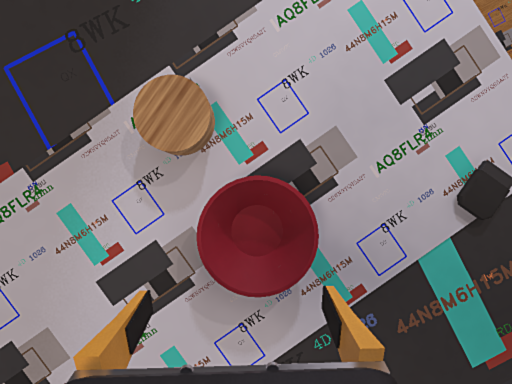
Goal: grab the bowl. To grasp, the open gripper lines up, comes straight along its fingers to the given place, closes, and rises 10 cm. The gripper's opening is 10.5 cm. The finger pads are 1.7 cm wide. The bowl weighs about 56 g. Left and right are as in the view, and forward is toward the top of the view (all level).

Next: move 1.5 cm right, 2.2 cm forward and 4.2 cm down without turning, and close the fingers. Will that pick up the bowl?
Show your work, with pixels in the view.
Open fingertips: [191, 249] and [325, 246]
Their height above the table: 3.7 cm
Way in: clear.
Between the pads: nothing. They close 0.4 cm short of it.
Answer: No

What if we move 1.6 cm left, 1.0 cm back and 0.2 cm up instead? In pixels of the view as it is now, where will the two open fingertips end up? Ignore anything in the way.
[124, 319] and [296, 314]
